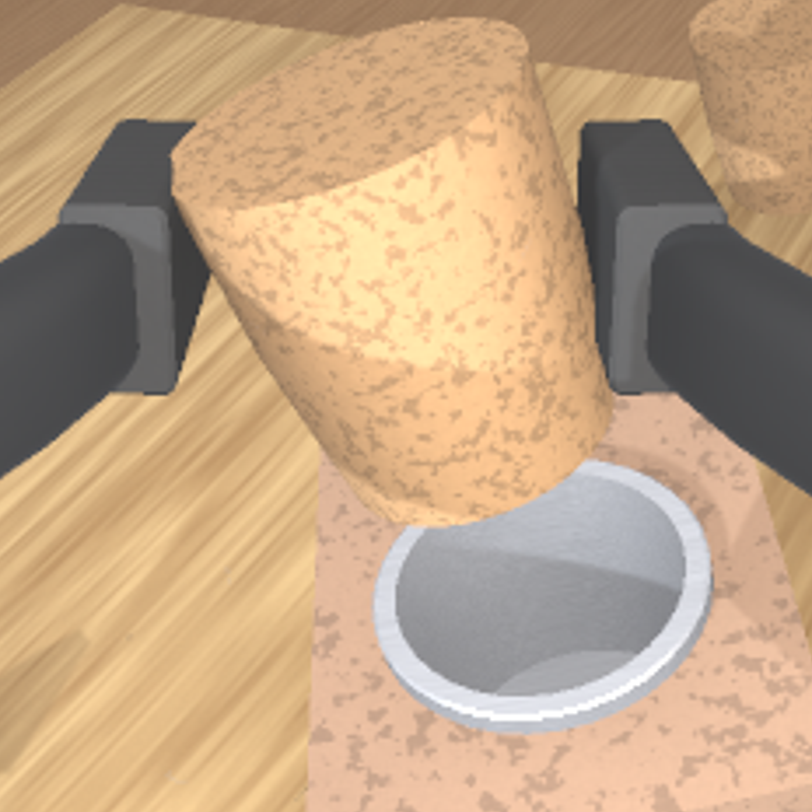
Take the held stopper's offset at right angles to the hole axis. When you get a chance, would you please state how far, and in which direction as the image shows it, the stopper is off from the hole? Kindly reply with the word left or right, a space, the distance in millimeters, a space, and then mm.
left 1.8 mm
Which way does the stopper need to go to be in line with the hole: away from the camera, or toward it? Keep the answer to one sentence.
It needs to go away from the camera.
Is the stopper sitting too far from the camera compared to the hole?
No
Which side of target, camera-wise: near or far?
Near.
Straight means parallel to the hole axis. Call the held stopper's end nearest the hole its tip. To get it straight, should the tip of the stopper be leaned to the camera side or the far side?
Lean it 9° to the far side.
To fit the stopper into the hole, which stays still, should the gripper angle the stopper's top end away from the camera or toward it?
Angle the top end 9 degrees toward the camera.
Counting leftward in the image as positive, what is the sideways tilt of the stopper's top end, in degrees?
6°
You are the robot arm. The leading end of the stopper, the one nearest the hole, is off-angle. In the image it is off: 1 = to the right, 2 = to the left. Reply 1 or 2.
1
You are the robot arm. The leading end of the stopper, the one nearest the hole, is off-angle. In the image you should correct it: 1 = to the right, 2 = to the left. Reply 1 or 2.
2
